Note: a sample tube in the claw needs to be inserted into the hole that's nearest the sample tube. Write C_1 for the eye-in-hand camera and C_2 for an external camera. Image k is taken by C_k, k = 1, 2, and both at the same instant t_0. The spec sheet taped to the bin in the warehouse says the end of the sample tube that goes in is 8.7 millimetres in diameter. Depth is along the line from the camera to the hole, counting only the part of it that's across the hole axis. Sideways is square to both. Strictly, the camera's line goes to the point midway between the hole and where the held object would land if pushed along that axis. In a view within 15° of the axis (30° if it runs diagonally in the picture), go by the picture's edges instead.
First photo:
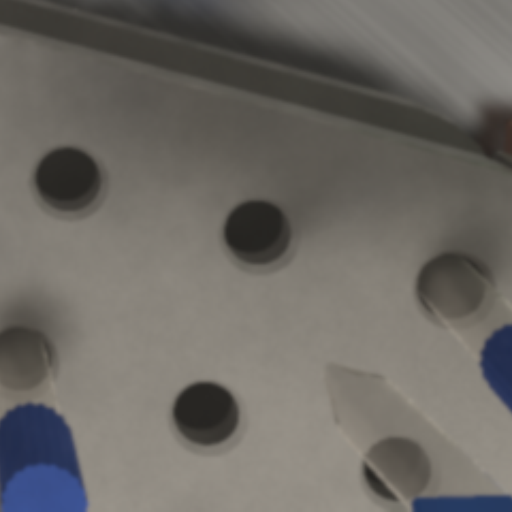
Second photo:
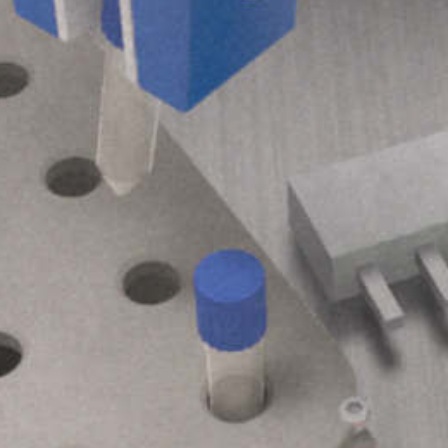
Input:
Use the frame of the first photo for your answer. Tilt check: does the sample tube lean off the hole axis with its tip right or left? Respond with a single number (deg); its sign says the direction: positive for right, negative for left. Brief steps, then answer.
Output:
Tip at x=330, y=371
20 mm back along its center line: x=438, y=482
If it were straight, that would be at x=403, y=485
The difference has a component of 30.8 px right
At about 9.35 px/mm, that's 30.8 / 9.35 = 3.3 mm
Its back end leans asin(3.3 / 20) = 9° that way, so its tip points left
Answer: -9
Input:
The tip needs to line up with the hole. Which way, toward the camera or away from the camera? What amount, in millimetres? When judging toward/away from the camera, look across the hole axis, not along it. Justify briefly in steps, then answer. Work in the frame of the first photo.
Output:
The first photo: tip at x=330, y=371, hole at x=259, y=235
The second photo: tip at x=121, y=189, hole at x=151, y=278
Let g be the gap along the axis, d the offset away from the first photo's camera, and s the offset to the right in the first photo
s ≈ -2.1 mm
In the first photo it looks 16.5 mm out along the axis: 0.51 g + 0.86 d + 0.01 s = 16.5
In the second photo it looks 14.6 mm out along the axis: 0.66 g - 0.71 d - 0.24 s = 14.6
Solving: g = 25.7 mm, d = 4.0 mm
Answer: toward, 4.0 mm
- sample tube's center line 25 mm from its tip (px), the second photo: x=131, y=93
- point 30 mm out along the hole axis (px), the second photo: x=138, y=156
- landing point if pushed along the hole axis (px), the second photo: x=133, y=295
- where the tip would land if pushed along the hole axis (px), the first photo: x=262, y=265
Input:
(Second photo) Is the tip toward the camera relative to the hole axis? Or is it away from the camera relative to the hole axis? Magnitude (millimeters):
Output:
toward, 3.1 mm
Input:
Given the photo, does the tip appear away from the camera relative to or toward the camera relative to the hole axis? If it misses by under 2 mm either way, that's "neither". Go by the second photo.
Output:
toward
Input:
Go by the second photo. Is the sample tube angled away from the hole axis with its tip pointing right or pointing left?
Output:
left
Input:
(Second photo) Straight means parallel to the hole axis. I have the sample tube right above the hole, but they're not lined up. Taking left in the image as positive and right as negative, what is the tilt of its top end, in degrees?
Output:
-7°
